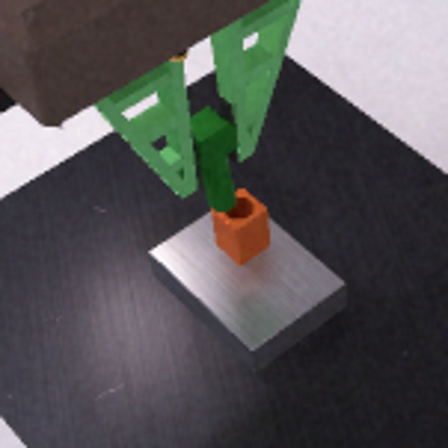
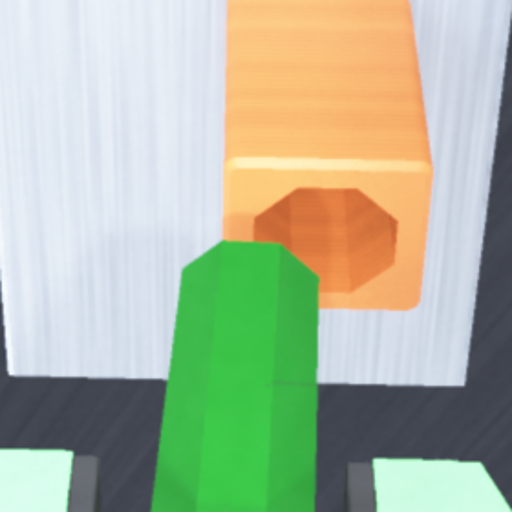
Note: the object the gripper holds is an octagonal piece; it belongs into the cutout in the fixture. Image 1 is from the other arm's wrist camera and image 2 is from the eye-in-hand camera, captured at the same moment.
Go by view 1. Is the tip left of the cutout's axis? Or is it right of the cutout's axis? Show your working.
Tip at (222, 201), cutout at (239, 208)
Gap along the axis ≈ 5.0 mm
Pushed straight in, it lands at (224, 214)
Its miss has a component of 15.2 px left
Scale that way ≈ 3.85 px/mm
Offset = 15.2 / 3.85 = 3.9 mm
Answer: Left

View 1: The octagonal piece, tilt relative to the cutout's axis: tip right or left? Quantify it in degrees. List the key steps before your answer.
Tip at (222, 201)
20 mm back along its center line: (209, 147)
If it were straight, that would be at (215, 148)
The difference has a component of 6.4 px left
At about 4.09 px/mm, that's 6.4 / 4.09 = 1.6 mm
Its back end leans asin(1.6 / 20) = 5° that way, so its tip points right
Answer: 5 degrees right

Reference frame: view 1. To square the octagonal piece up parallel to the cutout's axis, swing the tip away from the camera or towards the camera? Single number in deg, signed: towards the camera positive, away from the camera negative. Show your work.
If it were straight, the octagonal piece would be seen about 42° from end-on
It's seen about 43° from end-on
Its back end leans 43 - 42 = 1° away from the camera, so its tip points towards the camera
Answer: -1

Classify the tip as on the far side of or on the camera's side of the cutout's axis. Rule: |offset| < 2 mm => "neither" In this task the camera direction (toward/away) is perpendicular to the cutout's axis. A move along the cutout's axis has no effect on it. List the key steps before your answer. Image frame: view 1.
View 1: tip at (222, 201), cutout at (239, 208)
View 2: tip at (249, 294), cutout at (324, 241)
Let g be the gap along the axis, d the offset away from view 1's camera, and s the offset to the right in view 1
s ≈ -3.9 mm
In view 1 it looks 2.2 mm out along the axis: 0.66 g + 0.75 d + 0.01 s = 2.2
In view 2 it looks 2.5 mm out along the axis: 0.7 g - 0.56 d + 0.44 s = 2.5
Solving: g = 4.9 mm, d = -1.4 mm
Answer: neither
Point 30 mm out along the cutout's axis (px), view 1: (229, 127)
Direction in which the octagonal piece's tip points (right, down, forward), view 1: [0.13, 0.66, 0.74]
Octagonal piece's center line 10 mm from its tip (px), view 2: (238, 447)
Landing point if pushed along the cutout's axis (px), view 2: (249, 225)

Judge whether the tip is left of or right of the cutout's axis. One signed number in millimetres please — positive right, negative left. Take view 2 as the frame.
-4.0

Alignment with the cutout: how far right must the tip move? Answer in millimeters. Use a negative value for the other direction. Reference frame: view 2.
+4.0
